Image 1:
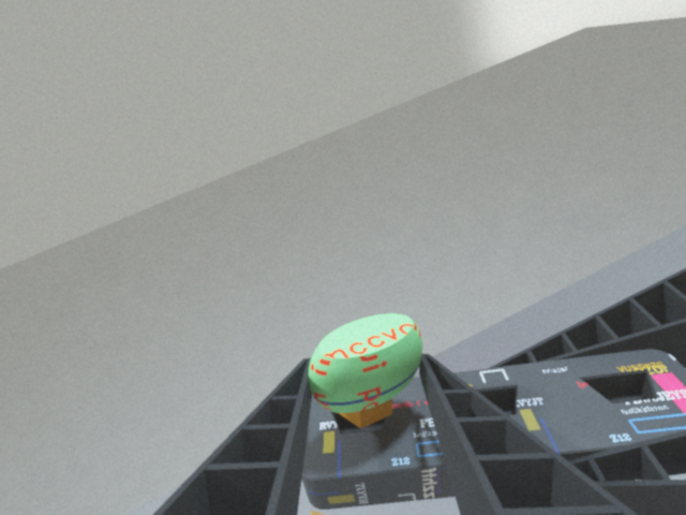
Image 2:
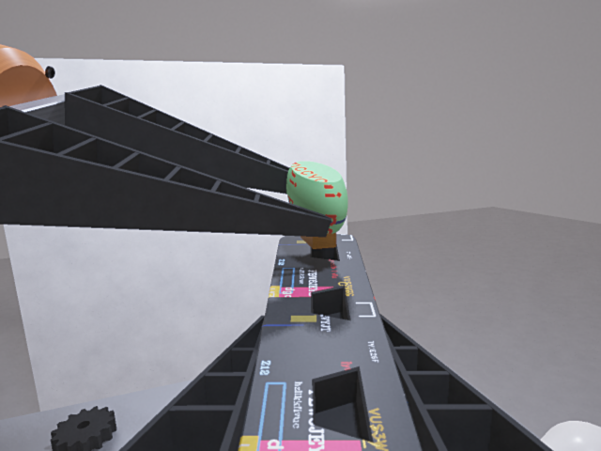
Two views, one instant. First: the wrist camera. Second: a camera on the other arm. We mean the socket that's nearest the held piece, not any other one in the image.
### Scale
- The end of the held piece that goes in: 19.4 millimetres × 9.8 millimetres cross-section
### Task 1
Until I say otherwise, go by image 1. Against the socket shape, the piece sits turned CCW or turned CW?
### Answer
CCW
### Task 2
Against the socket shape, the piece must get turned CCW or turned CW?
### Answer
CW
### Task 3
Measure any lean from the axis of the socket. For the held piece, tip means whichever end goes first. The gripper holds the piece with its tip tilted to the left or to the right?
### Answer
The tip is tilted to the left.
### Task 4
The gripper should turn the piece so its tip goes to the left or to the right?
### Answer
So the tip goes to the right.
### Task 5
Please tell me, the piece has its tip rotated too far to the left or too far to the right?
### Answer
Too far to the left.
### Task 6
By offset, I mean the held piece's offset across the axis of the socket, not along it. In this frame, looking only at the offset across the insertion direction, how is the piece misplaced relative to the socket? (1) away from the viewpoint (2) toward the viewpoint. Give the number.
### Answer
2
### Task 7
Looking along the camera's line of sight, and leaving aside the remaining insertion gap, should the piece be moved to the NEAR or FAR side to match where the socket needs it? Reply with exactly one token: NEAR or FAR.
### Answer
FAR
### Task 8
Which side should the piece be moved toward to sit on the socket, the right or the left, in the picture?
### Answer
left
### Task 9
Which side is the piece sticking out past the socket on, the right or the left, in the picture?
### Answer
right
